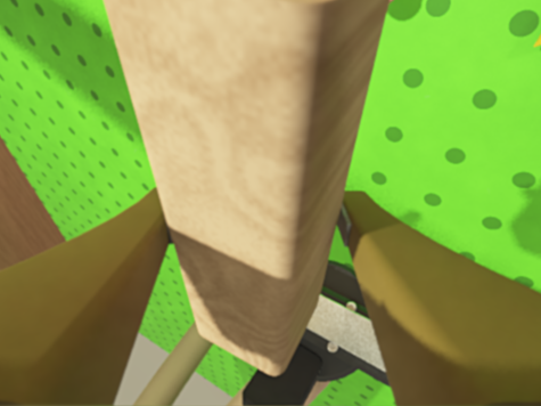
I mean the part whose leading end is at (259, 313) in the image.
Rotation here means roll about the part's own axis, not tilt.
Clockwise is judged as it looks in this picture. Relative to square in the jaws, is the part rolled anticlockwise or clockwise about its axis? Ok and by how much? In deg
28.8 deg clockwise
